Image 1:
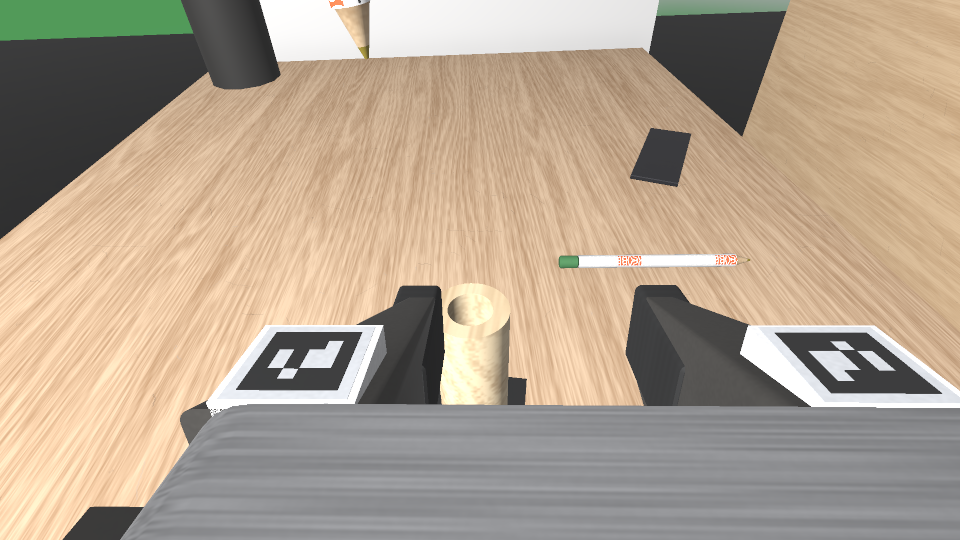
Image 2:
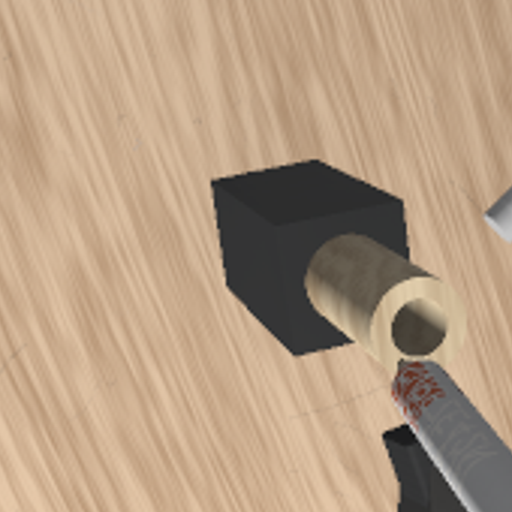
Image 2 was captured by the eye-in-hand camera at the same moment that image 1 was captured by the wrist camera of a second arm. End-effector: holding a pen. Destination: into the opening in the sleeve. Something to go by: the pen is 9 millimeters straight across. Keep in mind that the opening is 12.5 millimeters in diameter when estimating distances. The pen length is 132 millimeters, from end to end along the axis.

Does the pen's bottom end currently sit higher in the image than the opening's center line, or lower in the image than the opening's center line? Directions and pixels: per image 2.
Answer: higher
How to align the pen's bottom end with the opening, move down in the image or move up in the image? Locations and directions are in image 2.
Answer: down
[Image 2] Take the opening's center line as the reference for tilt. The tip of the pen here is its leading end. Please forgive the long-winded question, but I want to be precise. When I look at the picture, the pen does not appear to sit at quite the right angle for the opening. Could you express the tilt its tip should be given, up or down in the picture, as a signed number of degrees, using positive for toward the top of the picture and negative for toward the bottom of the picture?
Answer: -4°
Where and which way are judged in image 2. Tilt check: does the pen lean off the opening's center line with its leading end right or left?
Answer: right
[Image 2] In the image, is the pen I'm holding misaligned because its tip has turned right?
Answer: Yes
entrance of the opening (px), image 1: (470, 309)
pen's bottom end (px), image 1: (366, 58)
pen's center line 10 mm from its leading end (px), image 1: (353, 8)
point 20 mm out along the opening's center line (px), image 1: (467, 249)
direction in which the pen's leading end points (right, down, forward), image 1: [0.13, 0.73, 0.67]
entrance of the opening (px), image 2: (419, 327)
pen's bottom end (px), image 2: (400, 361)
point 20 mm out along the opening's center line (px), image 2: (456, 353)
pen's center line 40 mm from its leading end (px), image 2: (481, 469)
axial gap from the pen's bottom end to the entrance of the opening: 59.1 mm
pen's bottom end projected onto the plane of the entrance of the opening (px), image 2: (298, 279)
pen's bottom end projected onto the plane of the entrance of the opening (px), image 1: (400, 266)
